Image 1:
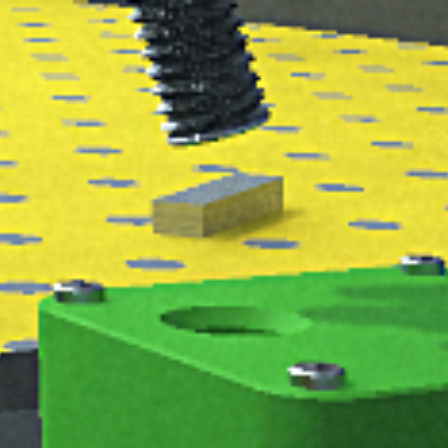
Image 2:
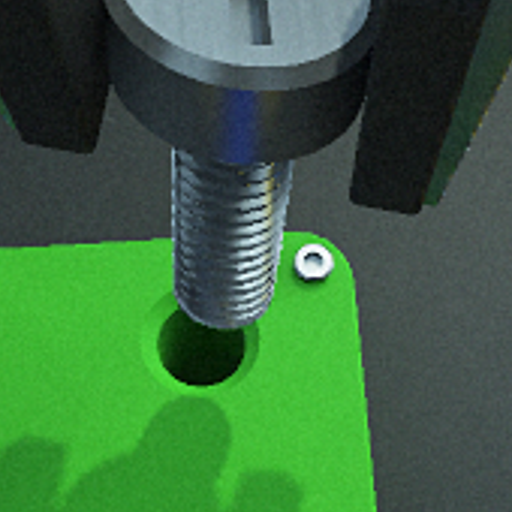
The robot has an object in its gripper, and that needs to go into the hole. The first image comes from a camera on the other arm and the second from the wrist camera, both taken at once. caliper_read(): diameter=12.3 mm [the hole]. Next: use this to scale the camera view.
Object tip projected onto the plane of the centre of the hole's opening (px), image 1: x=220, y=312
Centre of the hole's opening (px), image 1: x=235, y=320
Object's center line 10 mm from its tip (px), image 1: x=192, y=36
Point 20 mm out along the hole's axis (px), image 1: x=235, y=129
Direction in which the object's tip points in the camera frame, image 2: [-0.17, 0.44, 0.88]
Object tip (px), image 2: x=223, y=290

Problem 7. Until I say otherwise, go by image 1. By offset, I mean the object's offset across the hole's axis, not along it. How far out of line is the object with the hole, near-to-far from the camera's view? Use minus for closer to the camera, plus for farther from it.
+4 mm

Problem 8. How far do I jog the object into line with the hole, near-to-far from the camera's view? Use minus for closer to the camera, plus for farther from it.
-4 mm
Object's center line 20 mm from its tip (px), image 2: x=232, y=168
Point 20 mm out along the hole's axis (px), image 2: x=183, y=282
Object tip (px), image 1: x=219, y=132
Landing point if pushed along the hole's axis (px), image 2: x=233, y=343

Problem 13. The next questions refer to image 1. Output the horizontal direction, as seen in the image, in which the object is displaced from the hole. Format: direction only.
left

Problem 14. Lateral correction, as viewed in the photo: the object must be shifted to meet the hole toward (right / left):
Right
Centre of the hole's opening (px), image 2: x=200, y=339

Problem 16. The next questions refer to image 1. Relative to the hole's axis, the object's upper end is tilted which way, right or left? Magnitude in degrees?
Left, 16.3°

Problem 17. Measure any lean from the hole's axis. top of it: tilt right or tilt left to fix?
right

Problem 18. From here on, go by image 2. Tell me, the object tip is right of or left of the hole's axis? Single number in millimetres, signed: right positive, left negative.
4

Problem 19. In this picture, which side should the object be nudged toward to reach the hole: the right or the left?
It should be nudged toward the left.
